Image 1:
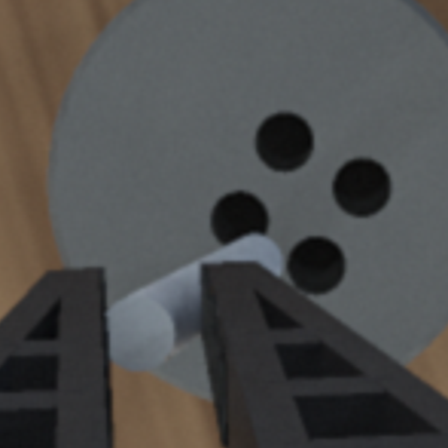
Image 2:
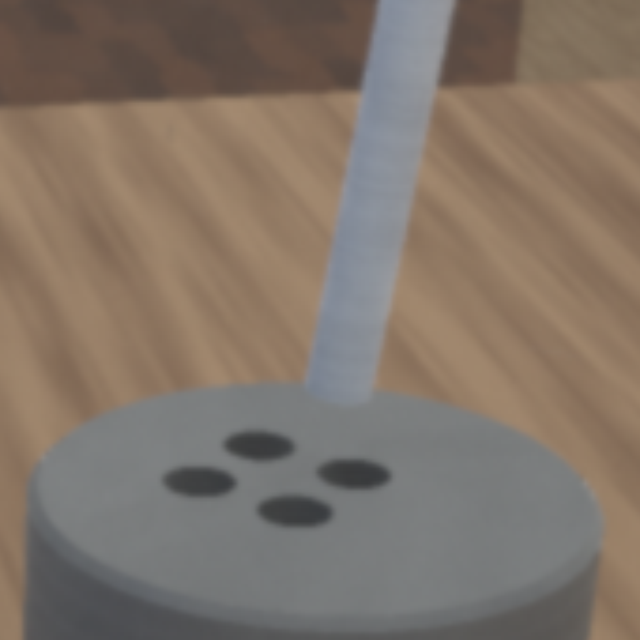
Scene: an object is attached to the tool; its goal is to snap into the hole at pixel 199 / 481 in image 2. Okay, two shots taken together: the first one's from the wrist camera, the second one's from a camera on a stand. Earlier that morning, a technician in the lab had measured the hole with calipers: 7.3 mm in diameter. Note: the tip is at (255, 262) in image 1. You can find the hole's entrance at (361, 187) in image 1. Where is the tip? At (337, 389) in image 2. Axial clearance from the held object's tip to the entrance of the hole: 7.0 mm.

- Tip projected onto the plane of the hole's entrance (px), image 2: (332, 454)
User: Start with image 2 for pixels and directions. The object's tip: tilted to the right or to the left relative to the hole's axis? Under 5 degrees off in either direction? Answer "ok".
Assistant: Left
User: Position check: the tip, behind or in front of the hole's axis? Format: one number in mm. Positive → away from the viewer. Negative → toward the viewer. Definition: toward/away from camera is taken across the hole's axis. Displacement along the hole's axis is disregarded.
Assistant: +8.3
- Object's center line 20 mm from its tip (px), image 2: (376, 198)
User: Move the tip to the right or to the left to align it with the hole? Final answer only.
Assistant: Left
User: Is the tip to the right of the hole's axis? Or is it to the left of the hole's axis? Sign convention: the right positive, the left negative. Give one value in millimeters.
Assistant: +12.9
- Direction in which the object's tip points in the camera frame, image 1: [0.18, -0.20, 0.96]
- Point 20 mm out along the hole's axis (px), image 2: (209, 288)
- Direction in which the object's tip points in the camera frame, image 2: [-0.11, 0.85, 0.51]
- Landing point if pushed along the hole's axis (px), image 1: (257, 256)
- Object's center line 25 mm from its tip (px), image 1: (222, 282)
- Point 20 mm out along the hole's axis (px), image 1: (365, 200)
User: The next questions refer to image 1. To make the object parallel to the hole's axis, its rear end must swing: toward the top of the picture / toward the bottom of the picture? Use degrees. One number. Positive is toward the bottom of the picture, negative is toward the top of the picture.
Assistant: +1
